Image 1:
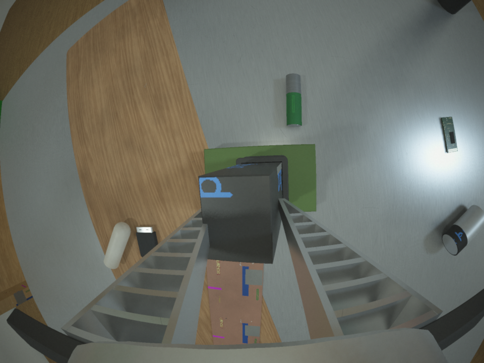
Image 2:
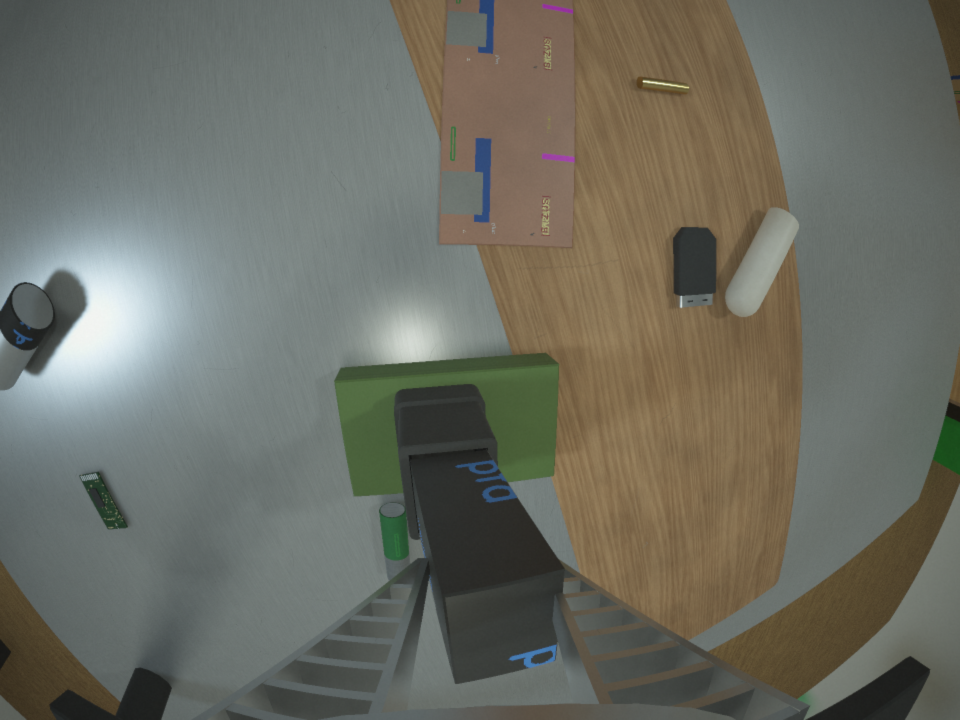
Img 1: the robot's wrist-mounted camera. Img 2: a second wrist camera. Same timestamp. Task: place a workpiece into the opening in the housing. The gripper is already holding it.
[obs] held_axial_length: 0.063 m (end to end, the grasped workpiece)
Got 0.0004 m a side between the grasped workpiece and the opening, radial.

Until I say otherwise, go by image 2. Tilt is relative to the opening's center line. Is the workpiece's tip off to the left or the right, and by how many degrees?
The left, 5°
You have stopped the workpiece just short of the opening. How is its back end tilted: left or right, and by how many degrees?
Right, 5°
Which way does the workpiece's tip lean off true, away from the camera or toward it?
Away
